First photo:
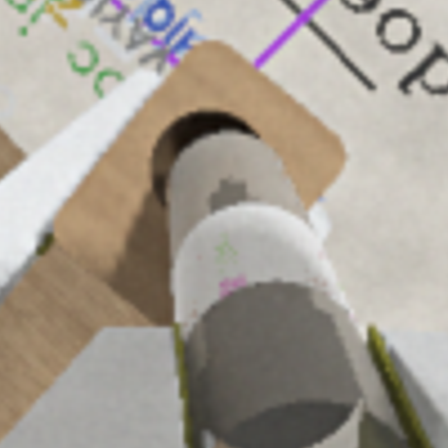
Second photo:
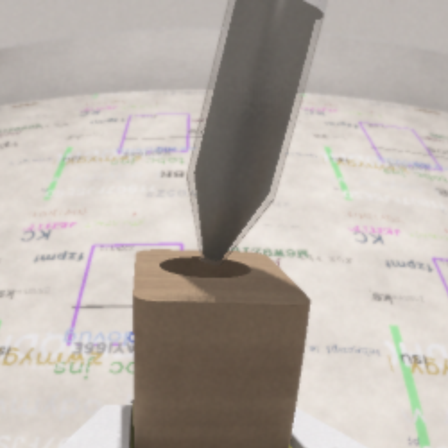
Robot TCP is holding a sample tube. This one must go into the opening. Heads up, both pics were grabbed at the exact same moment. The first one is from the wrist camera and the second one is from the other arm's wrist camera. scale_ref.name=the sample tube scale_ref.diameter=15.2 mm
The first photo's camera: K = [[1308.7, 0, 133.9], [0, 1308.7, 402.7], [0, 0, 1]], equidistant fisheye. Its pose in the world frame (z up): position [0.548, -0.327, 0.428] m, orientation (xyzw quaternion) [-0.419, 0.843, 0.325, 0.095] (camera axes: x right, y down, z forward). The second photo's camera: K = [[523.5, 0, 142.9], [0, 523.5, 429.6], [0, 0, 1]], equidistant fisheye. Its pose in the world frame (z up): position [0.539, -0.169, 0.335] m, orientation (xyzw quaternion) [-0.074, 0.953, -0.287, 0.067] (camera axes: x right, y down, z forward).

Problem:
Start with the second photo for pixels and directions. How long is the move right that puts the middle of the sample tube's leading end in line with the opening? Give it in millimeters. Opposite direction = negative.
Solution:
-0.9
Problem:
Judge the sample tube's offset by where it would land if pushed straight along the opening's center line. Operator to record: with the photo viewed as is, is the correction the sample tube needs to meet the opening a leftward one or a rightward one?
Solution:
Leftward
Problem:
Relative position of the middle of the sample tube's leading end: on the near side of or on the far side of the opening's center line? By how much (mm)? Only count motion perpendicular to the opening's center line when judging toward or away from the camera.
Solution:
Far side, 1.4 mm
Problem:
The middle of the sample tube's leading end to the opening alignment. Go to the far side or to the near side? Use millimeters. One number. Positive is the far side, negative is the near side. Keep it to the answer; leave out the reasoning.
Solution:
-1.4
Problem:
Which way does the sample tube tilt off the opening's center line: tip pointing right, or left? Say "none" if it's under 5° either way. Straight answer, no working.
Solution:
Left
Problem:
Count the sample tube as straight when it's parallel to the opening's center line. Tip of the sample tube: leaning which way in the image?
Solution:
Left
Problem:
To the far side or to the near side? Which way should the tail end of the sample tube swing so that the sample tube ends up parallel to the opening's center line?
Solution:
Far side
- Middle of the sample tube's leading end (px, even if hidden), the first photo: (222, 167)
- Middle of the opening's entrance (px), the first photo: (209, 169)
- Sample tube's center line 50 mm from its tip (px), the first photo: (254, 290)
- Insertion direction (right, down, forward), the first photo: [0.12, -0.24, 0.96]
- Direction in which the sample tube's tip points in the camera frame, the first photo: [0.00, -0.40, 0.91]
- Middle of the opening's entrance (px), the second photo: (205, 266)
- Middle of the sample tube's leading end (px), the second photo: (210, 261)
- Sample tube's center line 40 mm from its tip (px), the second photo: (268, 40)
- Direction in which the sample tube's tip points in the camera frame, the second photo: [-0.20, 0.80, 0.56]
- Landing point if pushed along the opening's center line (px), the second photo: (210, 264)
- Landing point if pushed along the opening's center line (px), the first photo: (222, 167)
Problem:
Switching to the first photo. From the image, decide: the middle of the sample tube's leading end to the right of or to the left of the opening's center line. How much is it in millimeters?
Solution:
Right, 1.7 mm
